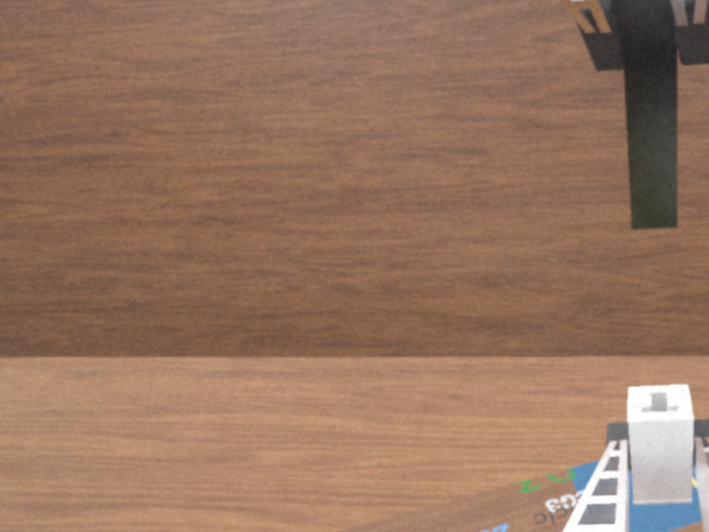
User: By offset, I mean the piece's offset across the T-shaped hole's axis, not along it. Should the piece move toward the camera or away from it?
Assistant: toward
